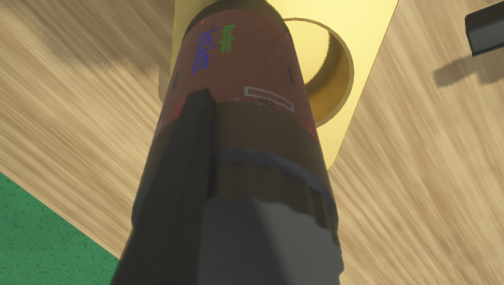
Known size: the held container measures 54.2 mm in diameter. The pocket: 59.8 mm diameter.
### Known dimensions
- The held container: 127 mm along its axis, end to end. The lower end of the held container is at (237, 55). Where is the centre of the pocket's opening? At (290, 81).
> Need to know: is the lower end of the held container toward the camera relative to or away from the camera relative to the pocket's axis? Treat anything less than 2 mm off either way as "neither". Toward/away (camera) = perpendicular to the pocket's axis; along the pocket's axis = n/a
toward

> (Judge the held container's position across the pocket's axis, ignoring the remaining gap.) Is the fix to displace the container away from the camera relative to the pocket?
Yes

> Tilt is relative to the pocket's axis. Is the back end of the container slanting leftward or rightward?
It slants rightward.

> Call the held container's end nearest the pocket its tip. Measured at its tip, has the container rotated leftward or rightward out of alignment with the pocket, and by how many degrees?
Leftward, 2.1°

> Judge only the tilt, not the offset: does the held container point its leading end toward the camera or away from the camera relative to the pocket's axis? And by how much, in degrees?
toward, 2.0 degrees
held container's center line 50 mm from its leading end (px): (236, 108)
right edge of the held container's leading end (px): (289, 52)
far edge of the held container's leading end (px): (240, 101)
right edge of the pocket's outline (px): (349, 79)
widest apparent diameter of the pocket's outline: 119 px
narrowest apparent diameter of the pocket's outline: 108 px
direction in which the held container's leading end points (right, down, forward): [0.01, -0.64, 0.77]
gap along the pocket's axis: 3.4 mm
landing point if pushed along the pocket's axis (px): (237, 52)
